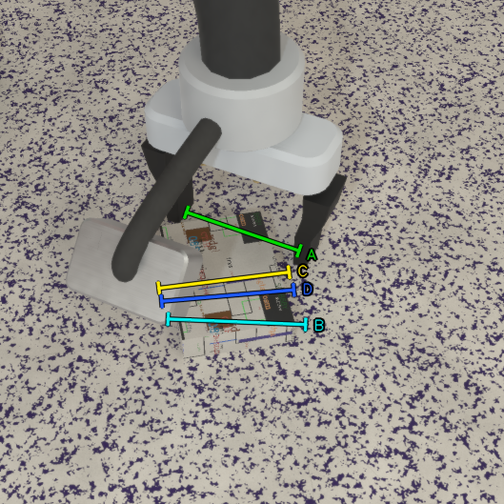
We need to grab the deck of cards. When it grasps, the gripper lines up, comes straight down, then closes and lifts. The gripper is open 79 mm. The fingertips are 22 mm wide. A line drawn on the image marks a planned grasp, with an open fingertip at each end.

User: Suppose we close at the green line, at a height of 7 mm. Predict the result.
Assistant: It slips out as the fingers close.
